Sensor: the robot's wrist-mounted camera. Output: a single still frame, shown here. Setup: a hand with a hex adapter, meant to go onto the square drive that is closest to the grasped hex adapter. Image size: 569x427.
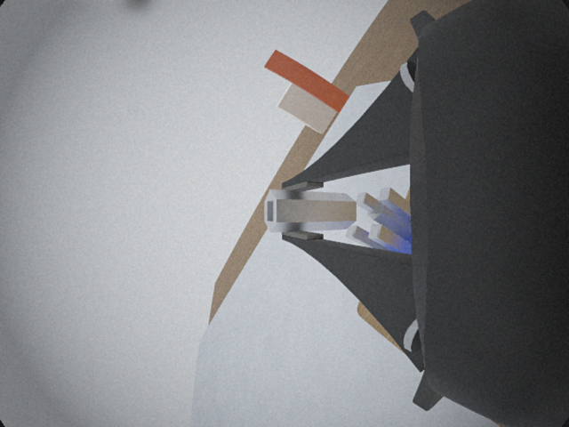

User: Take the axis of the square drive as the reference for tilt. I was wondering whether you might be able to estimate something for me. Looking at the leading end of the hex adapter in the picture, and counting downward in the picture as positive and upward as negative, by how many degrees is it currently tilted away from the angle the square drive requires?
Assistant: -22.5°

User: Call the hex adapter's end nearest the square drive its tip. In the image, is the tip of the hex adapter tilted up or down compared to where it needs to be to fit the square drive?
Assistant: up

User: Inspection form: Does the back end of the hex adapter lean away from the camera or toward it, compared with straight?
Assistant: The back end leans 9.2° toward the camera.

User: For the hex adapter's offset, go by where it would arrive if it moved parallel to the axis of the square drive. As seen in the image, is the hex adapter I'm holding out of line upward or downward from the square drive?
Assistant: upward

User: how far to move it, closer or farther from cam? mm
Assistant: farther, 1.8 mm

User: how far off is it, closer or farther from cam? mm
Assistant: closer, 1.8 mm

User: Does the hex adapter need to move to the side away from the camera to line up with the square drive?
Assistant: Yes
